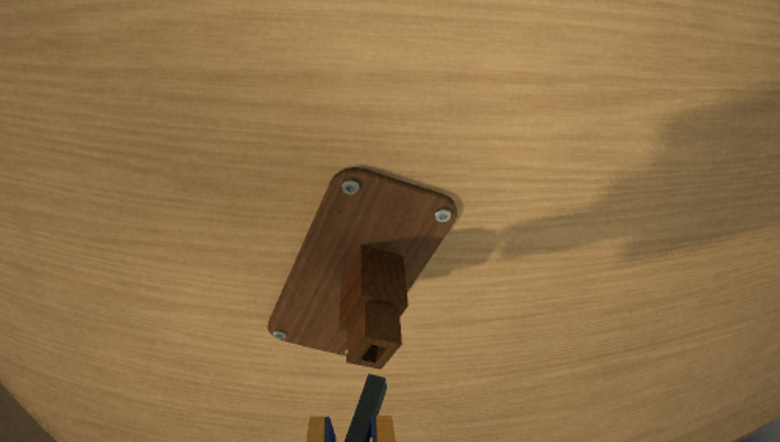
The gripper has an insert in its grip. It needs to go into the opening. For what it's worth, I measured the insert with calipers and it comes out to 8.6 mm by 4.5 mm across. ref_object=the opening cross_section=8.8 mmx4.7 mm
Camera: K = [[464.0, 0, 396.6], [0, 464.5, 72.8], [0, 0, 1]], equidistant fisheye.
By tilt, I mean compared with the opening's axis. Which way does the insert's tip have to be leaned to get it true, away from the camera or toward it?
Away

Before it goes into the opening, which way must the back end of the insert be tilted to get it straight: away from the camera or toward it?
The back end must be tilted 11° toward the camera.

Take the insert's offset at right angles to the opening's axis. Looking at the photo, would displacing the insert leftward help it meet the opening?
Yes

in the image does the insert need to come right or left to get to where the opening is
left

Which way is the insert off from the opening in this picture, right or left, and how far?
Right, 1 mm

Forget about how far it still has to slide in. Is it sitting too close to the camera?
Yes

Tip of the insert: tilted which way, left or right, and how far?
18° to the right

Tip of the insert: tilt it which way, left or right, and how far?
18° to the left

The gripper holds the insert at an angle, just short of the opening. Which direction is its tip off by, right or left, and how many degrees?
Right, 18 degrees
